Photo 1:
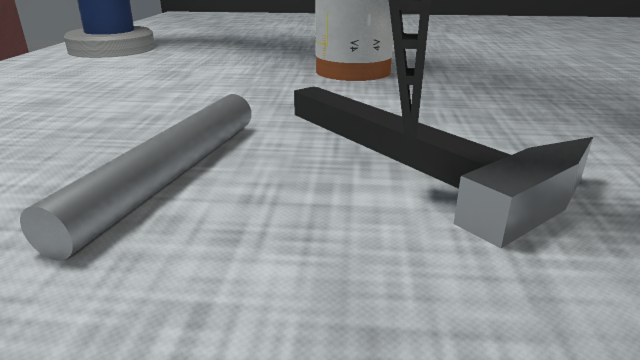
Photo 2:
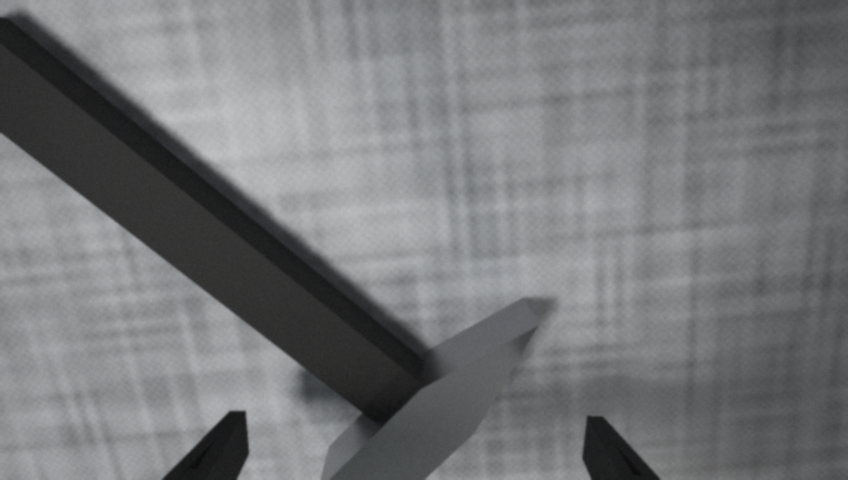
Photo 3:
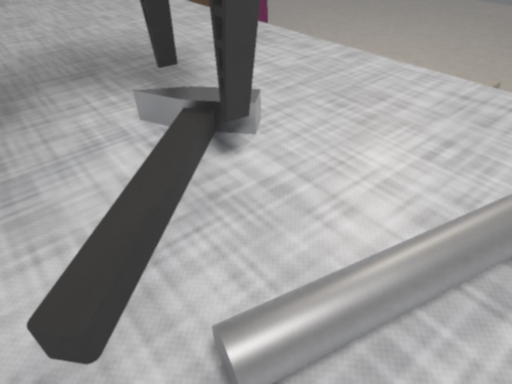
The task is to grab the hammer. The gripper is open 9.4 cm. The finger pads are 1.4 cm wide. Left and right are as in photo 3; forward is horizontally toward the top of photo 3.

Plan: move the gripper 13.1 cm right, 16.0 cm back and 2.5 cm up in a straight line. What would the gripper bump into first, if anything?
Nothing
